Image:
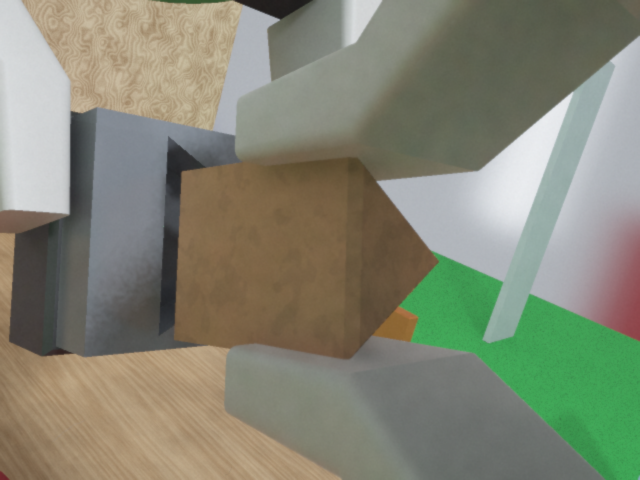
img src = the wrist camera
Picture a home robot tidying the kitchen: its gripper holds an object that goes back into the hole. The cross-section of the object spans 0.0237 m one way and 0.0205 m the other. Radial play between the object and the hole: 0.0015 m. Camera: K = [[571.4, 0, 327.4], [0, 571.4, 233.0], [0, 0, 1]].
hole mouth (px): [213, 237]
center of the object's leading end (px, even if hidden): [211, 256]
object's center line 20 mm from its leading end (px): [310, 257]
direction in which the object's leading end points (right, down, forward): [-0.77, 0.02, 0.64]
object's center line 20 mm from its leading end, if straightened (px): [297, 260]

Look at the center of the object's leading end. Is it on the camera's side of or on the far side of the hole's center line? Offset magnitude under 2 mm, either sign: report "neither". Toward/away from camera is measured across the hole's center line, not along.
neither

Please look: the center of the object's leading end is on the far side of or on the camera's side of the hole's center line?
camera's side

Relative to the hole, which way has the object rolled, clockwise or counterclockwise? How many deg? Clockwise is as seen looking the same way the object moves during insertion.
1.0 degrees clockwise

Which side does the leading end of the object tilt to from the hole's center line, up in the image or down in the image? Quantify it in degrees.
1.4 degrees down

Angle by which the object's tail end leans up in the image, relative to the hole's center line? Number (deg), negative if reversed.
+1.4

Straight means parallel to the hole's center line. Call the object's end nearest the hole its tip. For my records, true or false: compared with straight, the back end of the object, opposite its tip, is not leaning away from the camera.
False

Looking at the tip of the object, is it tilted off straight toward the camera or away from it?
Toward

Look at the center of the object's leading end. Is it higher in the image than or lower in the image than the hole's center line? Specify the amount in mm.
2.9 mm lower

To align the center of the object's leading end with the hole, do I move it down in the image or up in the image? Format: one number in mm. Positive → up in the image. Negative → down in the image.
+2.9
